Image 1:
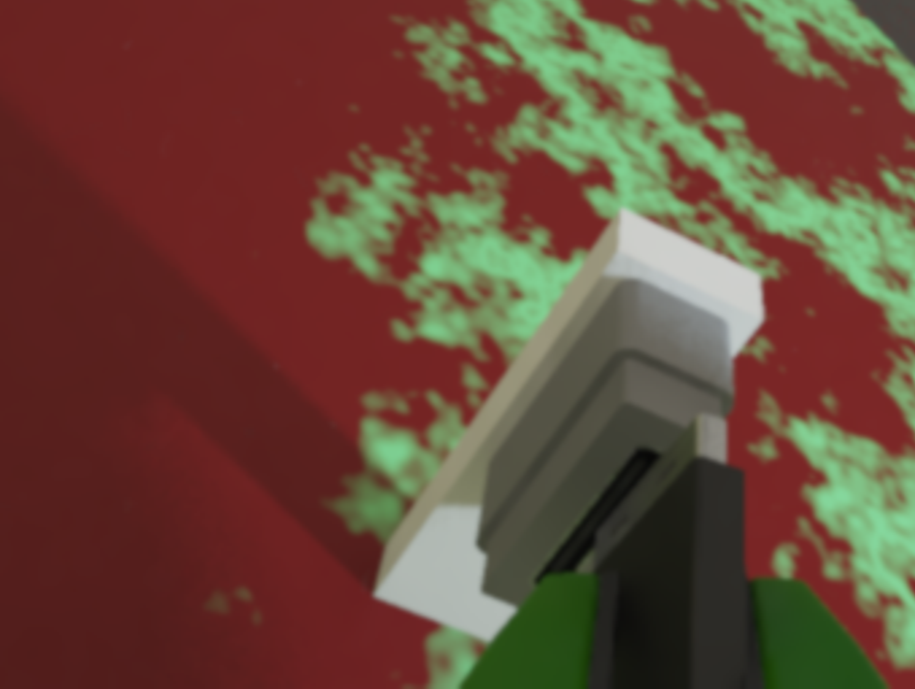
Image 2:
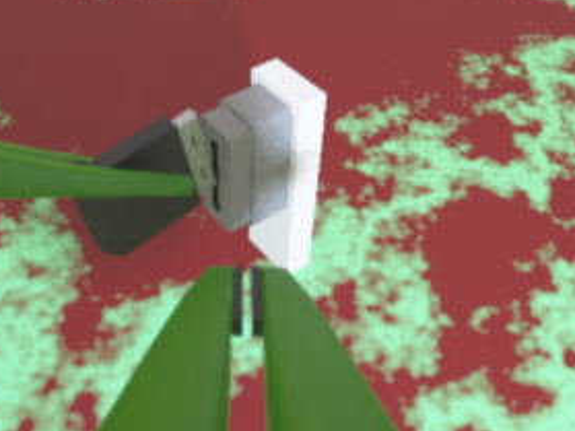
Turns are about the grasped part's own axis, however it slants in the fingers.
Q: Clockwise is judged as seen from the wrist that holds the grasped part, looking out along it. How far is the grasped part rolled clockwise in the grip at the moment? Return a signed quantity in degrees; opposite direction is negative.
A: 26
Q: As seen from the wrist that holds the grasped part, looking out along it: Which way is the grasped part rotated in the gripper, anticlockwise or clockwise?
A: clockwise
